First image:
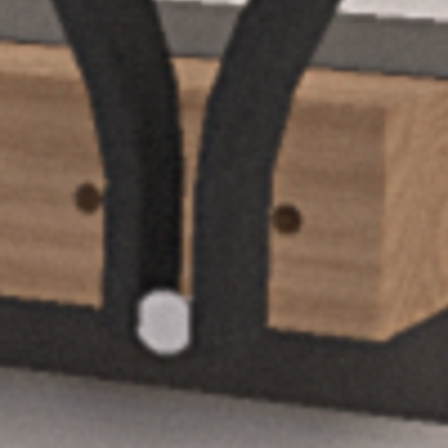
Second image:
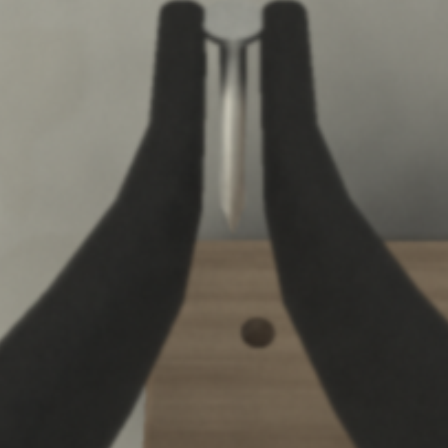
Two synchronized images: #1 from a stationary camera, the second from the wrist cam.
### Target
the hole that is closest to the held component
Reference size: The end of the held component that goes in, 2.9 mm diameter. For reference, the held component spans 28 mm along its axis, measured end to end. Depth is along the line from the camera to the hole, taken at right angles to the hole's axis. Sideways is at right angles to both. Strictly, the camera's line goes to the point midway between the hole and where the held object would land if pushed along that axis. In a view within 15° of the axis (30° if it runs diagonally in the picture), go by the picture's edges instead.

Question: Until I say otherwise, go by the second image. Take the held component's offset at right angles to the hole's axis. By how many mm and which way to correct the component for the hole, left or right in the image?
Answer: 3.1 mm right
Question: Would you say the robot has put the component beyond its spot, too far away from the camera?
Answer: Yes
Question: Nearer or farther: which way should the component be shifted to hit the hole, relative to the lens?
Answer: Nearer
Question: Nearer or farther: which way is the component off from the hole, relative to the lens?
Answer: Farther
